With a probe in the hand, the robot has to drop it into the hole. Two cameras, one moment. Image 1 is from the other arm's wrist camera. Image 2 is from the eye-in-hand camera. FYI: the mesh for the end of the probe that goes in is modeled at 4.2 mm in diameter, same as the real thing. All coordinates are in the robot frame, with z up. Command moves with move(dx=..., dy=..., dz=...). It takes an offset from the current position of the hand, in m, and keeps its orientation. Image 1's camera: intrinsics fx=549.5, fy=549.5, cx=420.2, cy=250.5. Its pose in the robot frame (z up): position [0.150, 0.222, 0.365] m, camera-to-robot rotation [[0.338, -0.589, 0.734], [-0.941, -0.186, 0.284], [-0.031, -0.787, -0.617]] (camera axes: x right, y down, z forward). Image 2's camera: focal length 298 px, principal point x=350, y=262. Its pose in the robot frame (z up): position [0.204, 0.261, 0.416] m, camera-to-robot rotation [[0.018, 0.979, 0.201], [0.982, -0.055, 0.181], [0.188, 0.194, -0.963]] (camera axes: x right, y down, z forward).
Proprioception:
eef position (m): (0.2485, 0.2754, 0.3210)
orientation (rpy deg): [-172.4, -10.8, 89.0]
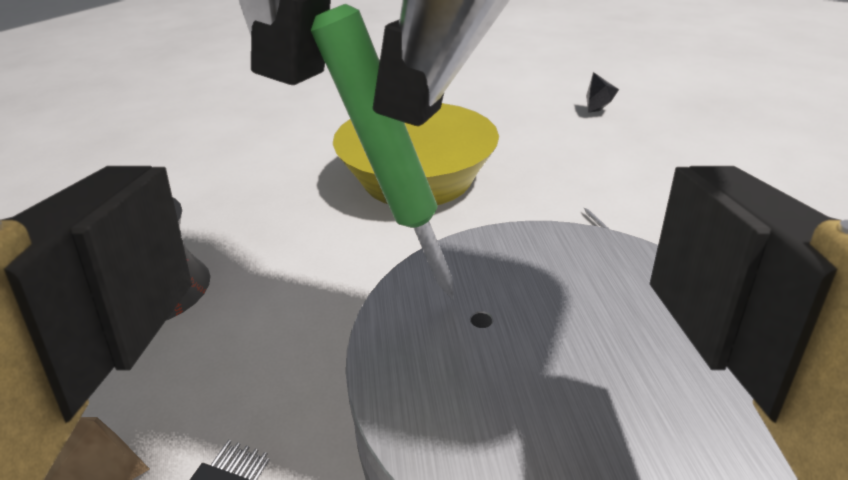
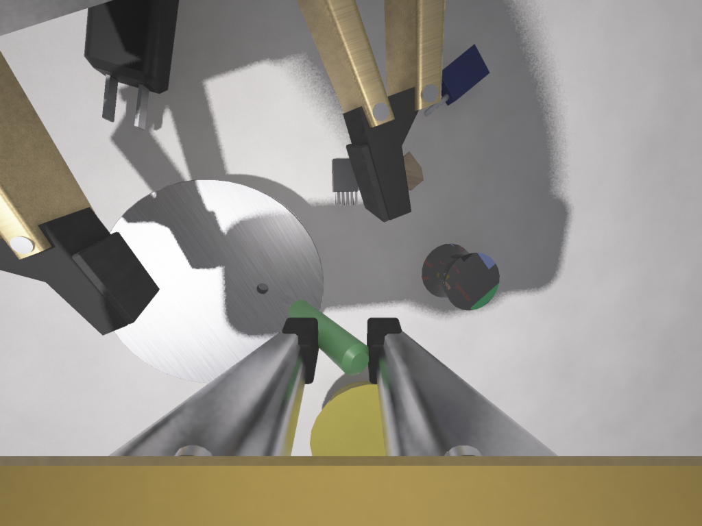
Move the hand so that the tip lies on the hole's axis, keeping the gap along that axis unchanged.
move(dx=-0.0032, dy=-0.0085, dz=0.0000)
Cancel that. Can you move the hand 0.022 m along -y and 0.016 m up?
move(dx=0.0000, dy=-0.0220, dz=0.0160)
